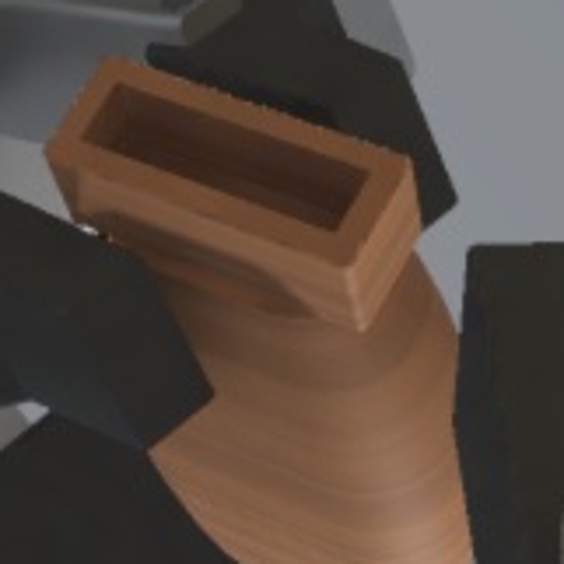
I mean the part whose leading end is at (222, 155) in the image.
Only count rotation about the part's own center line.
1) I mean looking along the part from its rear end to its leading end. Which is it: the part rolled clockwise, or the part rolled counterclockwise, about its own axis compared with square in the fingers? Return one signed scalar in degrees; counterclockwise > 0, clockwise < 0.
-19
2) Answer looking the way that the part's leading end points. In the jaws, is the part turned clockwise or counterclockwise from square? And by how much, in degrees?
19° clockwise
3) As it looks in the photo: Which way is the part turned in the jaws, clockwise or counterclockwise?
Counterclockwise
